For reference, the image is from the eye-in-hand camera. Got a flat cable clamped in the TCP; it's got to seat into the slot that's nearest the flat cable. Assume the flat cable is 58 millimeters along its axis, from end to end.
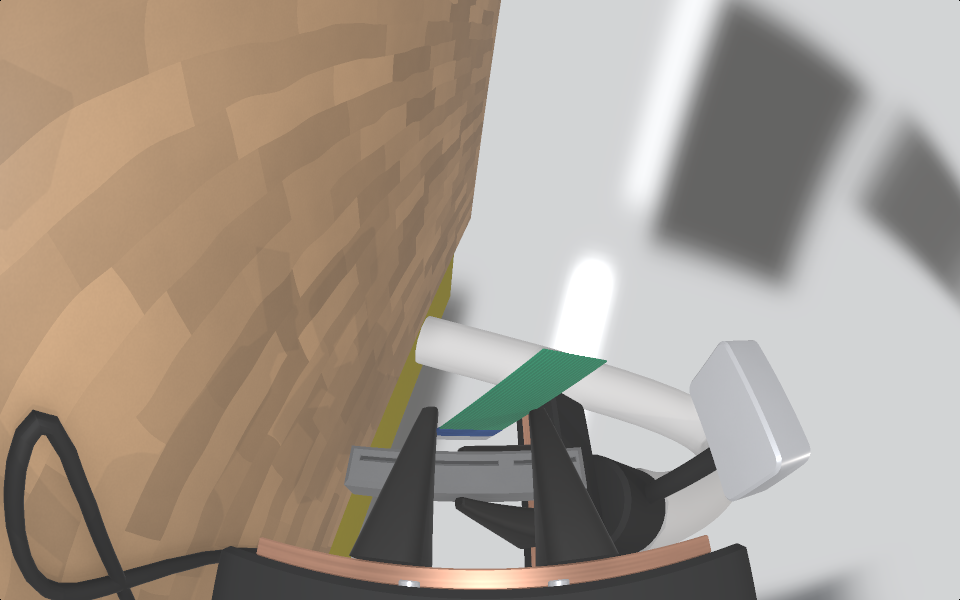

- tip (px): (457, 438)
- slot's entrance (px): (466, 463)
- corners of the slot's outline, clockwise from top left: (435, 460), (498, 460), (498, 465), (434, 464)
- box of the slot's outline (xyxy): [434, 460, 498, 465]
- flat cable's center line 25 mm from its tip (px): (499, 411)
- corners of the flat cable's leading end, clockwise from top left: (425, 436), (485, 437), (485, 439), (426, 439)
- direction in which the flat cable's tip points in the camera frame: [-0.56, 0.60, 0.57]
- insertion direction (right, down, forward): [0.01, 0.75, 0.67]
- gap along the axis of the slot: 28.3 mm
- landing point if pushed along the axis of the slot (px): (461, 467)
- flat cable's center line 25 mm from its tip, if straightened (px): (452, 402)
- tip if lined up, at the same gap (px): (463, 434)
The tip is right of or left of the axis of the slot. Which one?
left
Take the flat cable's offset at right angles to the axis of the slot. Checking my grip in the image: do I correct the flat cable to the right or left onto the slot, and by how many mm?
Right, 2.2 mm
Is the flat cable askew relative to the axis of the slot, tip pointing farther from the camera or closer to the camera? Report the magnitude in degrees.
7° farther
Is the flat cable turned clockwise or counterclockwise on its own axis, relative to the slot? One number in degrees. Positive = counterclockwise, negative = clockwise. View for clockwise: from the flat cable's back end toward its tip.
15
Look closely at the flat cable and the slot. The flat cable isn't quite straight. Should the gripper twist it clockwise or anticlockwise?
clockwise
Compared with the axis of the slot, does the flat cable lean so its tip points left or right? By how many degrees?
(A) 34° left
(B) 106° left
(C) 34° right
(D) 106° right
A
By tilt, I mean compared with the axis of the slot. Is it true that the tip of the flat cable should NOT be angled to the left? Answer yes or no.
yes
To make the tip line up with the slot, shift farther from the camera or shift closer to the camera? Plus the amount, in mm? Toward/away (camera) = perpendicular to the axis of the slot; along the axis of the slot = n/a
1.6 mm farther
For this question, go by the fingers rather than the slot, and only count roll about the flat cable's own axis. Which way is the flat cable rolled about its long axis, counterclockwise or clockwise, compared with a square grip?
counterclockwise
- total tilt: 34°
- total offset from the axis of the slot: 2.7 mm
